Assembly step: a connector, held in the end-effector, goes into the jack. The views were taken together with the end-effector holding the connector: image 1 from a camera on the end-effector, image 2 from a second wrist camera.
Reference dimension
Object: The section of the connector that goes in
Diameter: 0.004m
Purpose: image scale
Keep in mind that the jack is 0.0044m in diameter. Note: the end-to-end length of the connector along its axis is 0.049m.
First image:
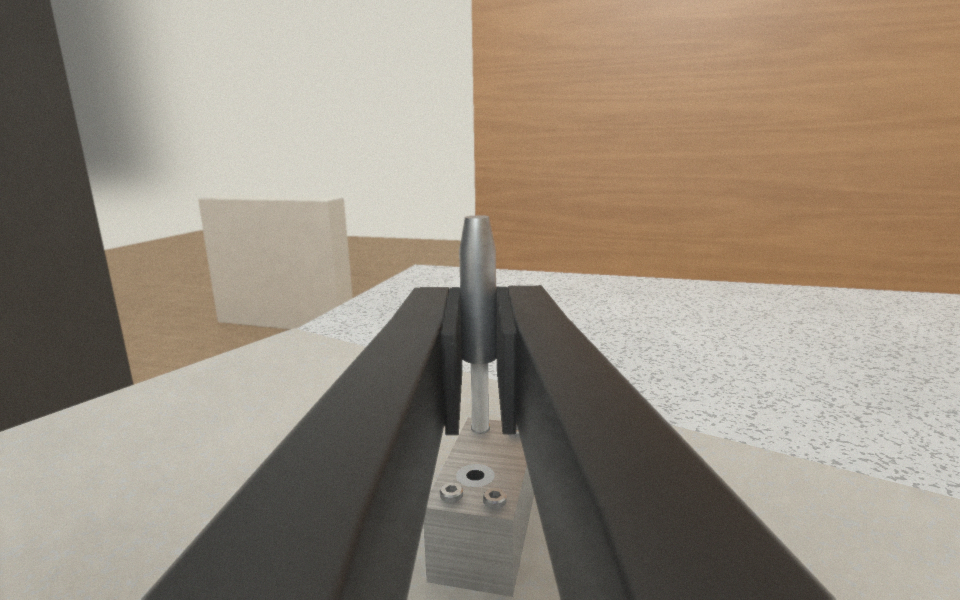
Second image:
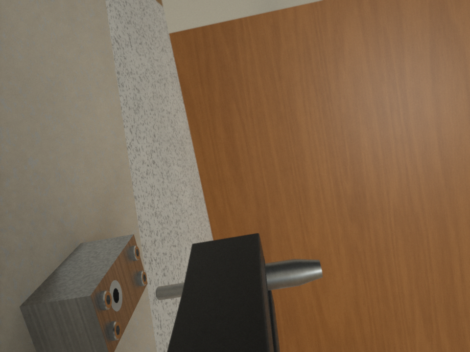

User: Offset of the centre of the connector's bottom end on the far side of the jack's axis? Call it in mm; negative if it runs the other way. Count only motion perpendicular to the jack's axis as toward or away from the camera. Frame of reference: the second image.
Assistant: 1
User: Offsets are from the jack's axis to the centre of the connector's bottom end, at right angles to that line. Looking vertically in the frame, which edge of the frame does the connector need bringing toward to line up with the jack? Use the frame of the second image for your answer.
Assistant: The top edge
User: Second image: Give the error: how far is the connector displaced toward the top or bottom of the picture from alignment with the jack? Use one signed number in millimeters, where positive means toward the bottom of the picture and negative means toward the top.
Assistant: +1 mm
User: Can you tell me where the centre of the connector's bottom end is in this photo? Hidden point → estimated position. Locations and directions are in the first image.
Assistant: (480, 429)
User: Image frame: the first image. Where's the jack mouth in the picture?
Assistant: (475, 475)
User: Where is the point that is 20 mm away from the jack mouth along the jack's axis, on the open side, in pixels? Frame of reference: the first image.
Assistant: (473, 399)
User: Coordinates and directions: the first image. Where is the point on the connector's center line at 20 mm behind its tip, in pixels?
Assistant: (479, 348)
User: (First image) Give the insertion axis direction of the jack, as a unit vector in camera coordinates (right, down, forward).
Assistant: [0.02, 0.96, 0.28]
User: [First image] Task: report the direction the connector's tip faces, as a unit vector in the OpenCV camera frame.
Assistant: [0.02, 0.96, 0.28]
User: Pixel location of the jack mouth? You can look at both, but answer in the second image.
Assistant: (116, 295)
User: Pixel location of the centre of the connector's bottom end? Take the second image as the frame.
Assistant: (157, 293)
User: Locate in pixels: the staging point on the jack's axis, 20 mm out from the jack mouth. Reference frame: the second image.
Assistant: (180, 285)
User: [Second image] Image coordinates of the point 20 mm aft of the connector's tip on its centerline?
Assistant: (222, 283)
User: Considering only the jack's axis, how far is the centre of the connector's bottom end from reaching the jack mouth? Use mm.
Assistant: 13 mm
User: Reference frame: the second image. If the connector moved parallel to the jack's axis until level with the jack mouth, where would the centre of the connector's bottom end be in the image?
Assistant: (117, 299)
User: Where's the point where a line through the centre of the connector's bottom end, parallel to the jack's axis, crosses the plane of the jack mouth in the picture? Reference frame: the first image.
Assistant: (481, 476)
